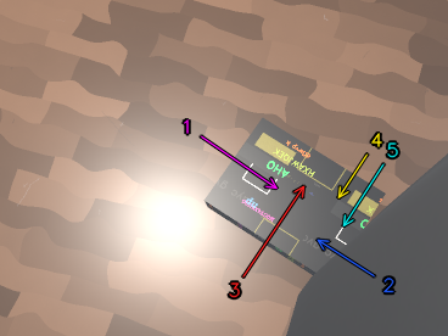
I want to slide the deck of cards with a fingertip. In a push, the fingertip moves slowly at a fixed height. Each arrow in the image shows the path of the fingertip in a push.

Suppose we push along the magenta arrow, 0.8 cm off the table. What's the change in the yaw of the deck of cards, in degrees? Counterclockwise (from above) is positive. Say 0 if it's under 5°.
0

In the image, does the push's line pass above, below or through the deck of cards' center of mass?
Through it
